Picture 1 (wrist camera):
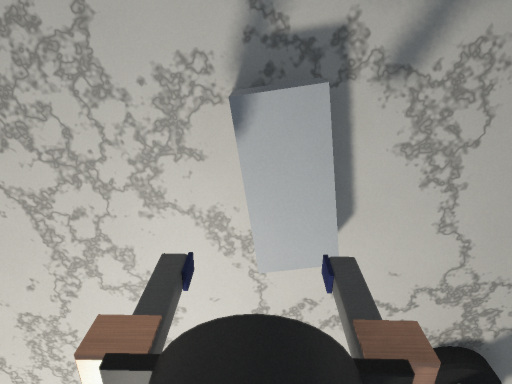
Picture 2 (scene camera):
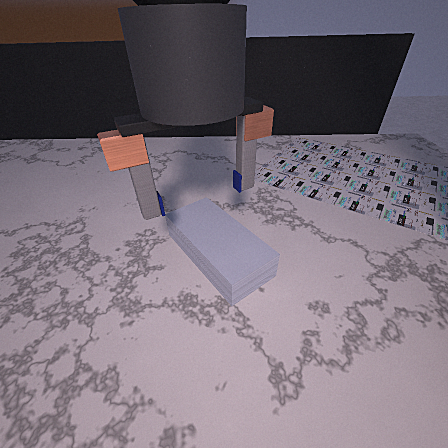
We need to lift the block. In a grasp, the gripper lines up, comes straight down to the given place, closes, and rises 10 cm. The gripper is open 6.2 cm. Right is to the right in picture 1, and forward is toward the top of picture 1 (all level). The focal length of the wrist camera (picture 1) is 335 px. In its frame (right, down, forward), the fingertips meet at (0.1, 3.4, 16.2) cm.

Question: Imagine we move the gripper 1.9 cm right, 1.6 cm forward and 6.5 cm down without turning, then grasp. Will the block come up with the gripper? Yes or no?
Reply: Yes

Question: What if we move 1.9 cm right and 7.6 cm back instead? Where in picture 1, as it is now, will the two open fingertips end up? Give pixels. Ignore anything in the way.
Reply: (235, 371) and (344, 373)

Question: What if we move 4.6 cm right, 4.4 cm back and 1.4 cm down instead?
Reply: (285, 311) and (393, 313)
